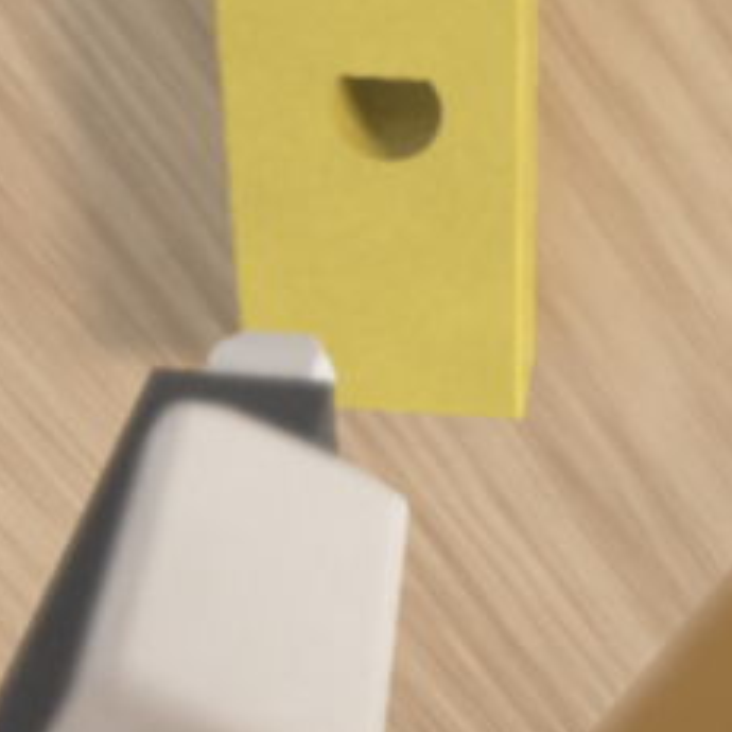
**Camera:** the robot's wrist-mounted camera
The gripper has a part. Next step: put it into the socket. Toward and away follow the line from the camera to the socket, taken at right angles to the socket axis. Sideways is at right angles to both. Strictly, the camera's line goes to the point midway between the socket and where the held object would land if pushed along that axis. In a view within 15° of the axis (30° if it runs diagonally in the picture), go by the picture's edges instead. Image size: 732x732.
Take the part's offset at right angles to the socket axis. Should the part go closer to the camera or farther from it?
Closer
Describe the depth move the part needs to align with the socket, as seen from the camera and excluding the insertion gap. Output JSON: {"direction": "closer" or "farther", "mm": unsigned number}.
{"direction": "closer", "mm": 1.2}
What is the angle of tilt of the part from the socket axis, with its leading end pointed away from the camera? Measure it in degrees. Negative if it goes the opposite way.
-2
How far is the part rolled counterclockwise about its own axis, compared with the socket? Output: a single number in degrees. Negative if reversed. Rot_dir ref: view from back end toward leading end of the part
0
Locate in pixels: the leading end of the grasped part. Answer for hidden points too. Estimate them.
x=281, y=351
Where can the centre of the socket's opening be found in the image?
x=385, y=110
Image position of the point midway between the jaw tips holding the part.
x=208, y=568
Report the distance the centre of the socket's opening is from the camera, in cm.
13.2 cm
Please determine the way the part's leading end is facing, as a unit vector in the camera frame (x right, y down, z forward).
[0.09, -0.55, 0.83]
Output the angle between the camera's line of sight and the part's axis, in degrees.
38 degrees
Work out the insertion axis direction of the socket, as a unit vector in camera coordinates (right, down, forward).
[0.07, -0.51, 0.86]
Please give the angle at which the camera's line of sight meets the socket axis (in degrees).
27 degrees
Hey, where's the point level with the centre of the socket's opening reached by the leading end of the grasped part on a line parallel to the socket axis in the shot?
x=370, y=121
